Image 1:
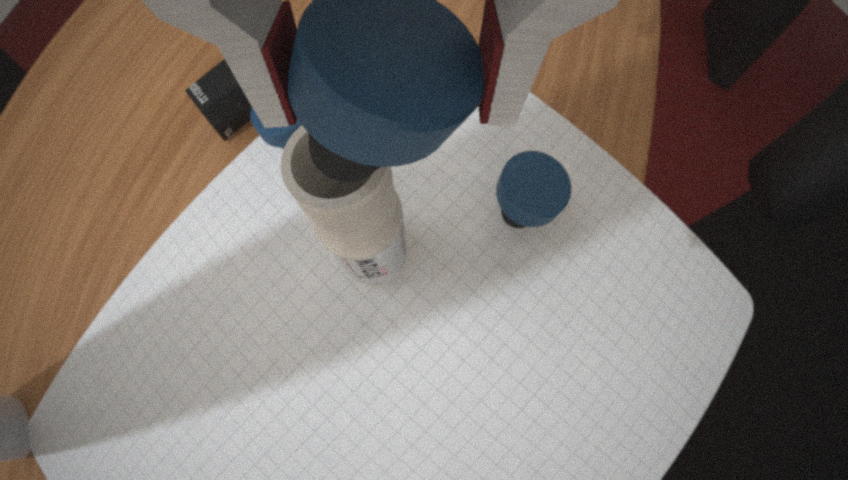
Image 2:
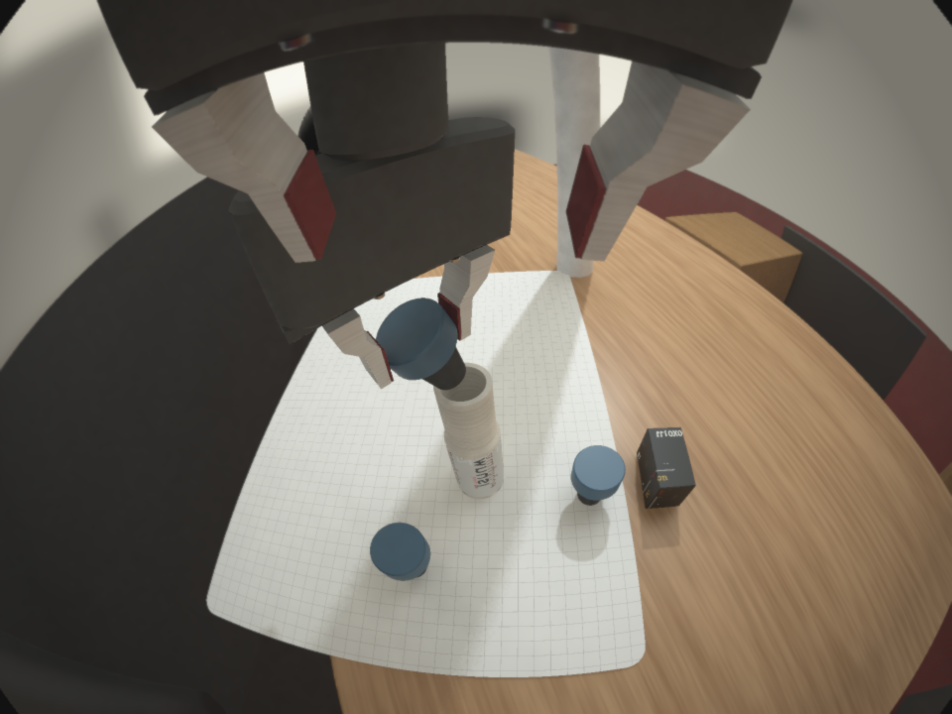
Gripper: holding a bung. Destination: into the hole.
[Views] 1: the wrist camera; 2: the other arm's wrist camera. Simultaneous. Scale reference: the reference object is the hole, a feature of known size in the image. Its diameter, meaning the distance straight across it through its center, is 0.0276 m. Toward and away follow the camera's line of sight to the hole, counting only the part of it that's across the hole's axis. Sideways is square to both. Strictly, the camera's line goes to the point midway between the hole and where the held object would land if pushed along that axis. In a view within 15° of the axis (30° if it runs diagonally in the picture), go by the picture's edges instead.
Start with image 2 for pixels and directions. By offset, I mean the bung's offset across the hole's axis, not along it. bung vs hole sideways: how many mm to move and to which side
6.3 mm, right
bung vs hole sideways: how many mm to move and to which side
6.3 mm, right
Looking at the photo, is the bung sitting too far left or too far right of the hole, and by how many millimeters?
Too far left, 6.3 mm
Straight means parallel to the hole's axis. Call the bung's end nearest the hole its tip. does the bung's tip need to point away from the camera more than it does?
no
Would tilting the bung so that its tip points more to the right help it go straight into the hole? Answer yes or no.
no
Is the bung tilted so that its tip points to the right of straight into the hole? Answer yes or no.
yes
